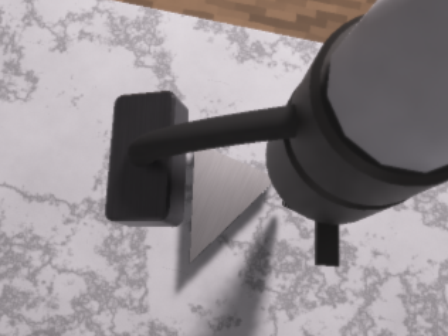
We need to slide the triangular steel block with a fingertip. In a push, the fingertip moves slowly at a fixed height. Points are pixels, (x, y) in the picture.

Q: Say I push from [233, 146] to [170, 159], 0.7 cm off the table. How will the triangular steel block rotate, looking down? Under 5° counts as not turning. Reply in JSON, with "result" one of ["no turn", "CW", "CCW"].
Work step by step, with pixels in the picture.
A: In the picture, it goes mostly left.
The center of mass is at [219, 196].
The push's line passes above the center of mass.
Pushing left, above the center of mass, turns it counterclockwise.
Answer: {"result": "CCW"}
